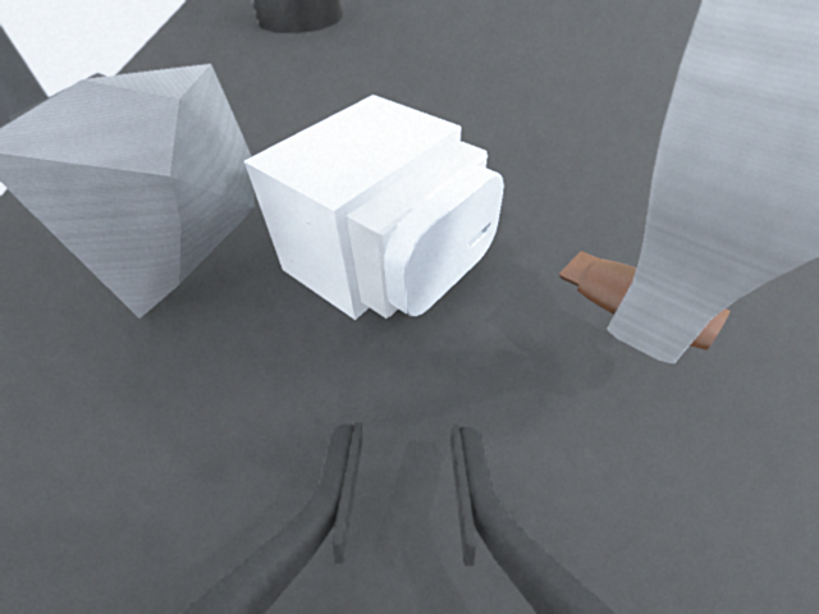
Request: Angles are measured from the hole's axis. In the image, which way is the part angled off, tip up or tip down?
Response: Tip down
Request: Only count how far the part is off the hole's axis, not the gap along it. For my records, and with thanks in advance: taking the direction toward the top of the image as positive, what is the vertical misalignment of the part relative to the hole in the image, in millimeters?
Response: +3.5 mm
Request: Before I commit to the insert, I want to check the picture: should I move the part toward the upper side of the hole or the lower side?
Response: Move it toward the lower side in the picture.
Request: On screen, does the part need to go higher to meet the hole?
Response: No
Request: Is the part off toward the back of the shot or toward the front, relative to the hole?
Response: Toward the front
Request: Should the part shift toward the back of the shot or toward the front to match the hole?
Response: Toward the back
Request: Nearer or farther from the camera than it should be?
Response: nearer
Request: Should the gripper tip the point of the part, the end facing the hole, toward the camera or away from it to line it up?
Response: Toward the camera
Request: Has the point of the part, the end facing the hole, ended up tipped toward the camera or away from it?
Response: Away from it
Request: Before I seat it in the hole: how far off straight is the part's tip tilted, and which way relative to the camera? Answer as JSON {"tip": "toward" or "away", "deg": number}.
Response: {"tip": "away", "deg": 5}
